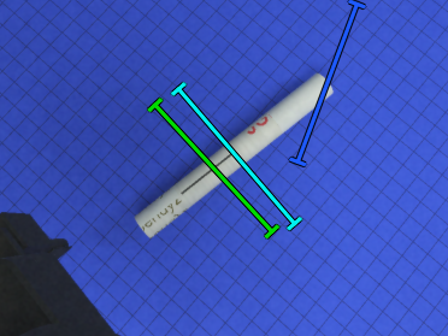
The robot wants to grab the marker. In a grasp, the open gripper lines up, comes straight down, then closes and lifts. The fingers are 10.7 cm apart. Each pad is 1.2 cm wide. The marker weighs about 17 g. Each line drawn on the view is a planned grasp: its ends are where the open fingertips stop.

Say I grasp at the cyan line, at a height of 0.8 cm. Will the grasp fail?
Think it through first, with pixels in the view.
Open fingertips: (178, 89) and (294, 223)
Way in: clear.
The fingers overlap it by 0.8 cm from their tips.
Width at the pads: 1.5 cm
Once gripped, the pads press on it head-on.
Weight: about 17 g
Center of mass: (236, 153), 0.1 cm horizontally from the middle of where it's gripped
The pads can hold that.
Answer: No
